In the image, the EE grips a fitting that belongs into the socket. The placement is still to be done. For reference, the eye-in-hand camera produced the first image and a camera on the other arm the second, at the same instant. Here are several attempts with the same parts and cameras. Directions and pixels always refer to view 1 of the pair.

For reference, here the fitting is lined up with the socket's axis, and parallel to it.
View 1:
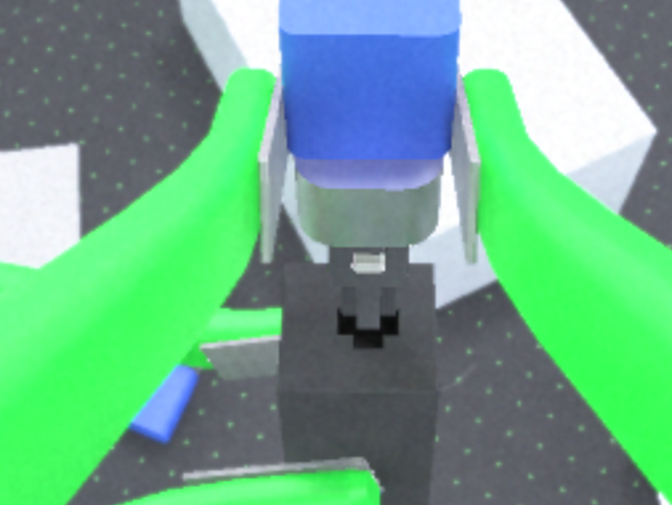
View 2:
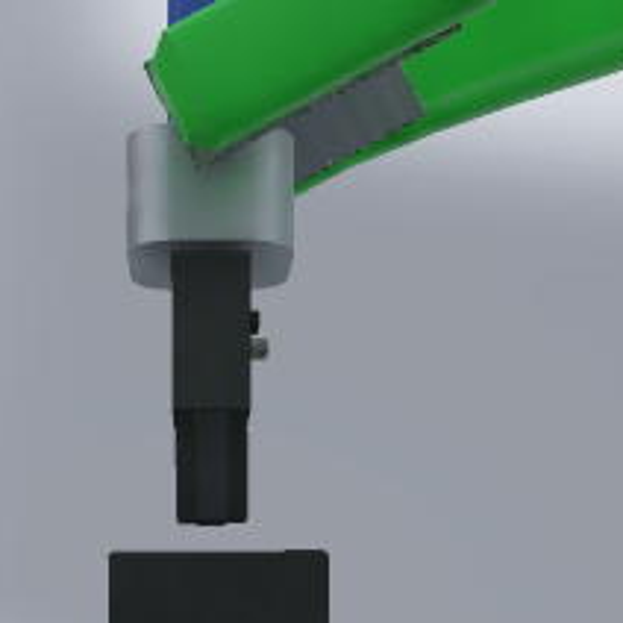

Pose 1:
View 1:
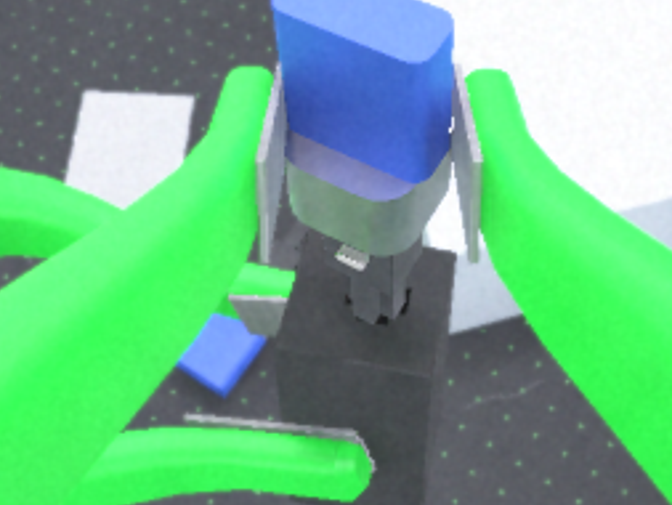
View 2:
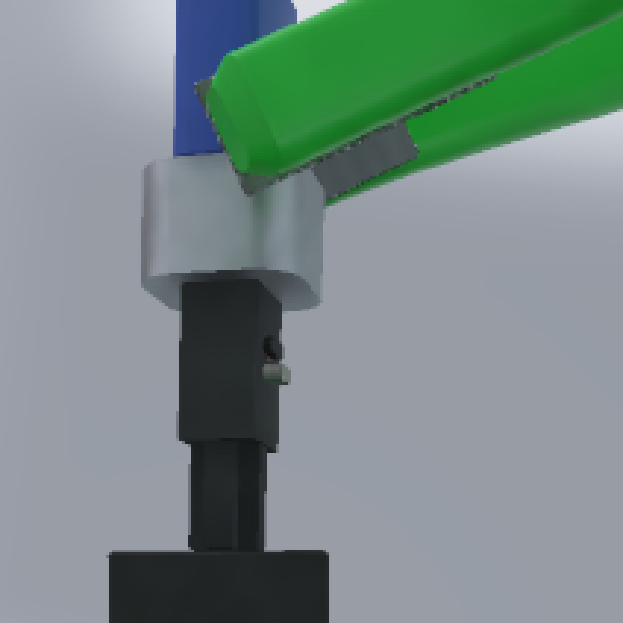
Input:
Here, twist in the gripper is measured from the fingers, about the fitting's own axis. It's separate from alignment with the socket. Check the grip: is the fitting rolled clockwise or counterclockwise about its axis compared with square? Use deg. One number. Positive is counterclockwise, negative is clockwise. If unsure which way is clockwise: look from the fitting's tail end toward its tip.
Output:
-30
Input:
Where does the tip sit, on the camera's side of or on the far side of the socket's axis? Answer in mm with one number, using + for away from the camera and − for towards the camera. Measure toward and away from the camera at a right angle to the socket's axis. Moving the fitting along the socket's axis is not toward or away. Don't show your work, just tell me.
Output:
-1.4
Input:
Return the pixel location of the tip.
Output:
[376, 300]

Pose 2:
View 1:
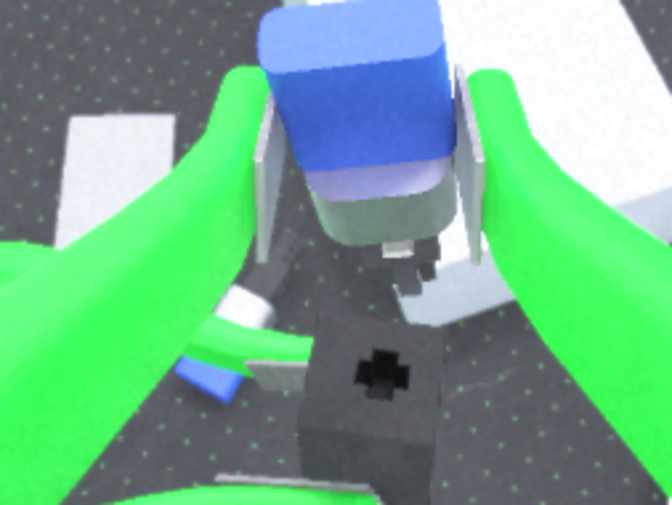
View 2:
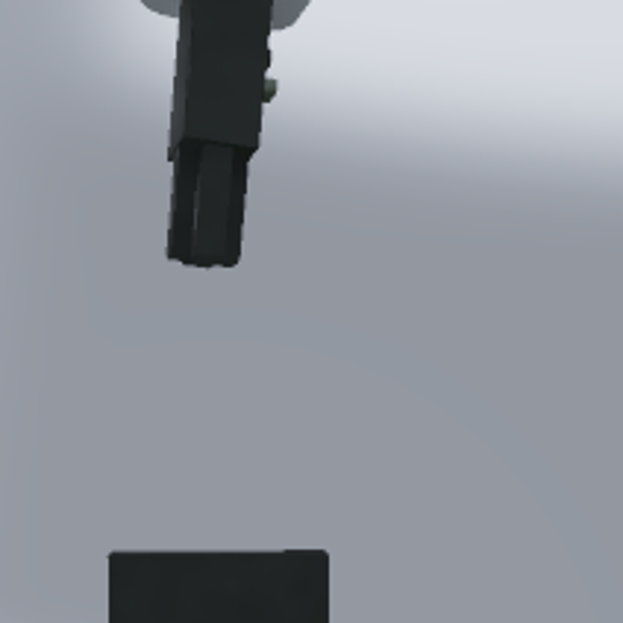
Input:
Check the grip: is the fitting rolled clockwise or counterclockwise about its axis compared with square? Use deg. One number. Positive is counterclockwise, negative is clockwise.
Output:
3
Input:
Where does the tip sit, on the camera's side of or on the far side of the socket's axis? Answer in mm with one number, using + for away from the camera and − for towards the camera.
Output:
0.3
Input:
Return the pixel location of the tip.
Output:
[410, 273]

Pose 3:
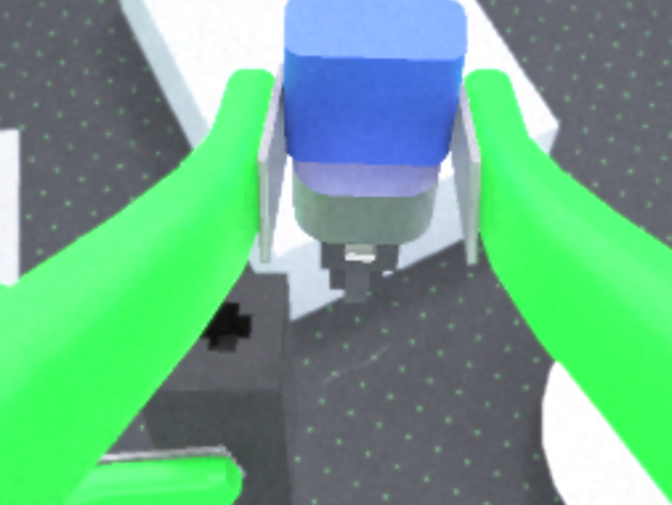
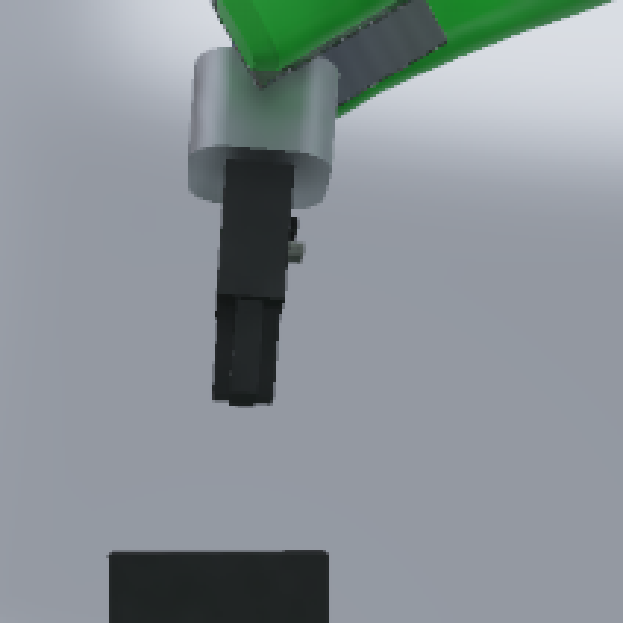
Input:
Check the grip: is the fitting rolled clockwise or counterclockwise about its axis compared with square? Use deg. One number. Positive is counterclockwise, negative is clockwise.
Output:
0
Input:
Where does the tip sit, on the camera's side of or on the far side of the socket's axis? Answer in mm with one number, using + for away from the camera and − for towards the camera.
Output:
-5.8
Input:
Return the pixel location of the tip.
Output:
[355, 280]
